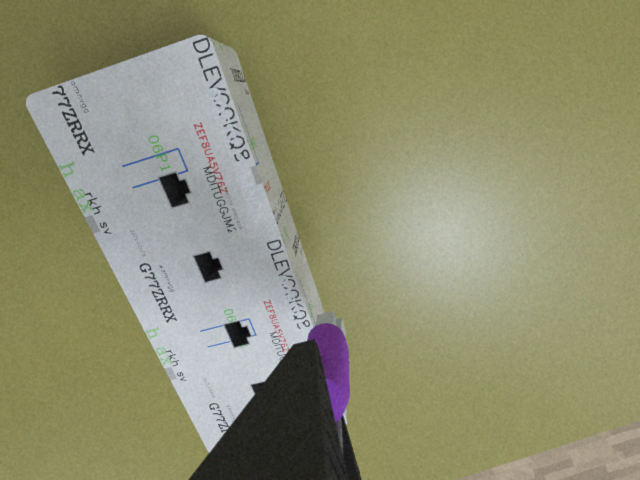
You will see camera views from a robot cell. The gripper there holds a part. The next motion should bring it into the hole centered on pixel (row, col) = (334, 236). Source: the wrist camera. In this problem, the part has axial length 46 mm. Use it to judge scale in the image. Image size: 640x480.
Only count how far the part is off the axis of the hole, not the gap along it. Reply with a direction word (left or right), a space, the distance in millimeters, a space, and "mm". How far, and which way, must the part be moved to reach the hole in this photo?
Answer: left 36.1 mm
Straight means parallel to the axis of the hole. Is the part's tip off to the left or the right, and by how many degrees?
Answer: The right, 3°
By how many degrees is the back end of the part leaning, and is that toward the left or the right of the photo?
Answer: 3°, toward the left.
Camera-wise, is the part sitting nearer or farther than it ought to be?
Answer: nearer
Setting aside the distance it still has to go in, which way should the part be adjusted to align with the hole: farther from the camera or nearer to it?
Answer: Farther
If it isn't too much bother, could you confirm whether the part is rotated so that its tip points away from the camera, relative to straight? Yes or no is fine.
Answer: Yes
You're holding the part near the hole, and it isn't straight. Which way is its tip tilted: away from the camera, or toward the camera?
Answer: away
